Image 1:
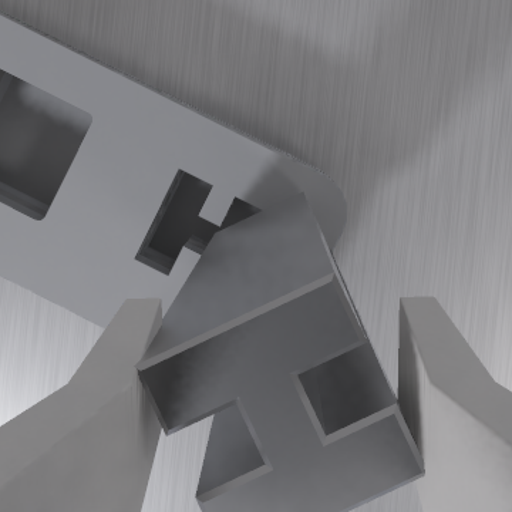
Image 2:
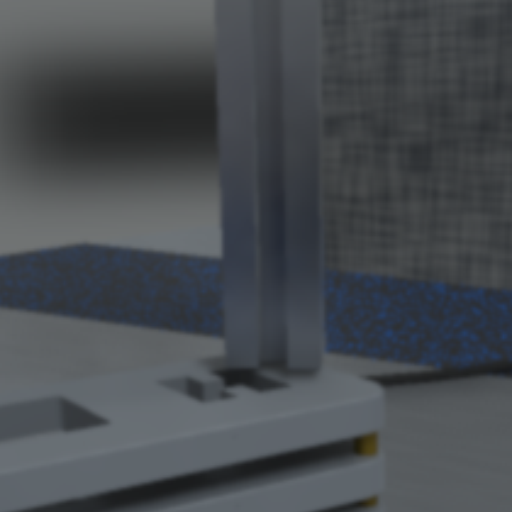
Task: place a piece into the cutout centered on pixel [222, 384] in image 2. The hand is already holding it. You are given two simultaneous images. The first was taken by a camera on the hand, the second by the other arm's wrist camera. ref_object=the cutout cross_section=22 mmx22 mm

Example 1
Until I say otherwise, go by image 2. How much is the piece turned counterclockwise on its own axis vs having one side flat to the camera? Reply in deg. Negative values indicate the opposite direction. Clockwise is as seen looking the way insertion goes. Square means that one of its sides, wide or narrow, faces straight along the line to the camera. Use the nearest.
-5
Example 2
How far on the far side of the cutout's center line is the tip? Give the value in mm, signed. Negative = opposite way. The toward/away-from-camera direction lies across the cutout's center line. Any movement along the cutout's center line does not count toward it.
12.5
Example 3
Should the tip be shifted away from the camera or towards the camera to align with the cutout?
Towards
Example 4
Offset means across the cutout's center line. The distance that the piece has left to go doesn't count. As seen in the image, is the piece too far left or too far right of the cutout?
Too far right
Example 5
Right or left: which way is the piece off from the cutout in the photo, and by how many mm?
Right, 12.2 mm
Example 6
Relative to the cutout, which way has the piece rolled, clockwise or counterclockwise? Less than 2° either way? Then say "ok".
Clockwise
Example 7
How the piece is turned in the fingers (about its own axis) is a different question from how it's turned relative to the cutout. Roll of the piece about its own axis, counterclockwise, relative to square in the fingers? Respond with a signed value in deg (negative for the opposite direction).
25
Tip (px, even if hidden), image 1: (280, 256)
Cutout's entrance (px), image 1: (201, 236)
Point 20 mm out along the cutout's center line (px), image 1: (193, 248)
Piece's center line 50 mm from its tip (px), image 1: (280, 299)
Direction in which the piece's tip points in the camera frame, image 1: [0.01, 0.00, 1.00]
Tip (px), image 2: (276, 359)
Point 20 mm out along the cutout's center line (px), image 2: (219, 292)
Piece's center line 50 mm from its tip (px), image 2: (272, 135)
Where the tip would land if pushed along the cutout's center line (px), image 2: (277, 368)
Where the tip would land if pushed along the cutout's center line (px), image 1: (280, 254)
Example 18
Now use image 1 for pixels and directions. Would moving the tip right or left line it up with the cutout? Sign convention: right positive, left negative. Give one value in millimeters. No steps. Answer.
-17.0
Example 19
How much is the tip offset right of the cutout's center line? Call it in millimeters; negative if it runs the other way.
17.0
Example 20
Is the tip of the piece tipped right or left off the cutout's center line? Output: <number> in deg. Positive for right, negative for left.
0
